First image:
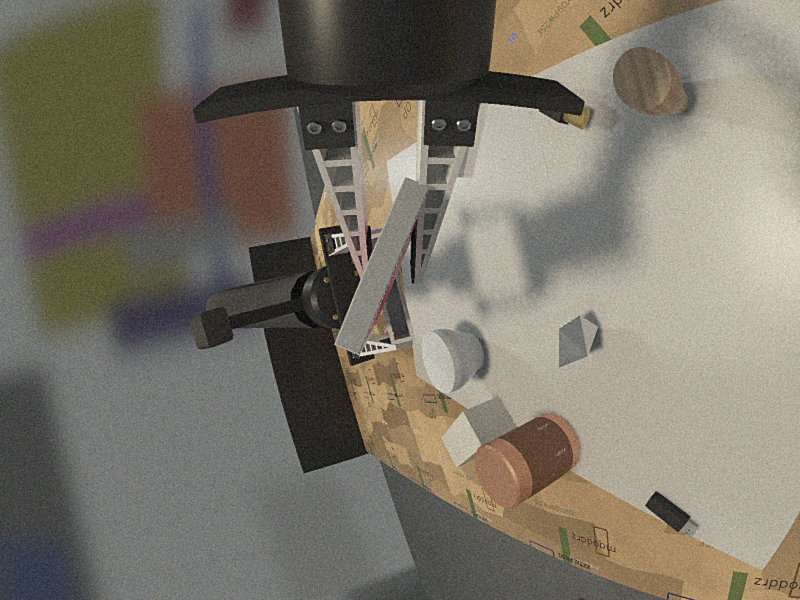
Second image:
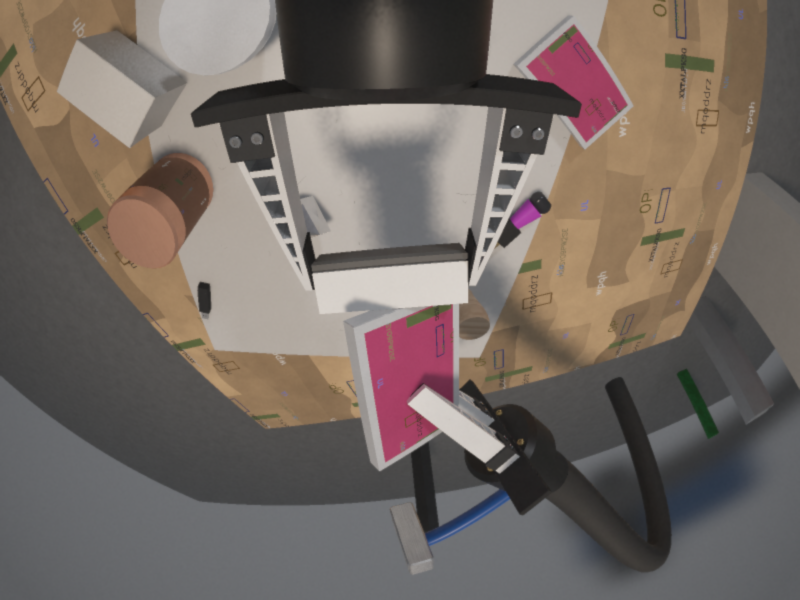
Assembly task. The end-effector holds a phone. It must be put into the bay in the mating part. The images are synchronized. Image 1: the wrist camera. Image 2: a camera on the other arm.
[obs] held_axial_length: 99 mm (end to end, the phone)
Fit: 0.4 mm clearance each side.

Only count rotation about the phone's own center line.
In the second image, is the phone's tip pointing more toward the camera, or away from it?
Toward

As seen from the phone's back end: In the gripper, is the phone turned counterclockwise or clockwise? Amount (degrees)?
Clockwise, 24°

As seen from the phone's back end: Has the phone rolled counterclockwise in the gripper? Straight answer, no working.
No
